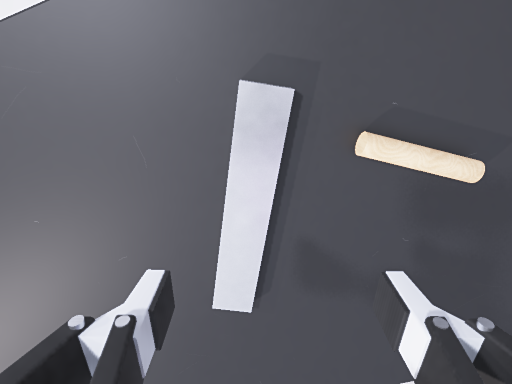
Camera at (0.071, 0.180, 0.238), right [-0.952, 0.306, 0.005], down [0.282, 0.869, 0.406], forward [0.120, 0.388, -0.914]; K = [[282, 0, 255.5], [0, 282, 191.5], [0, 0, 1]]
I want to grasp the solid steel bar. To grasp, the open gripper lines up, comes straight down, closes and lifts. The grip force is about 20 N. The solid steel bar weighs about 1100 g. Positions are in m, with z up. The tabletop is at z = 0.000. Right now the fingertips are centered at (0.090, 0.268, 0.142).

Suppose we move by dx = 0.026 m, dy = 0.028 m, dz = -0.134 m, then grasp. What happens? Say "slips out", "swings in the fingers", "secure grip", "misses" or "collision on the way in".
secure grip

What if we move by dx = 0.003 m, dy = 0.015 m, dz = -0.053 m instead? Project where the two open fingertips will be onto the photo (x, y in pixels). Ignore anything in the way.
(200, 246) and (341, 248)

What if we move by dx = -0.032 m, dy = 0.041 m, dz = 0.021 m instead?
(272, 379) and (486, 379)

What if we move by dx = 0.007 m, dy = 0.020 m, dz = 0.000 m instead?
(177, 322) and (367, 323)

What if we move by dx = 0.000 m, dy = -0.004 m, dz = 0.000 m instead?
(168, 281) and (374, 283)
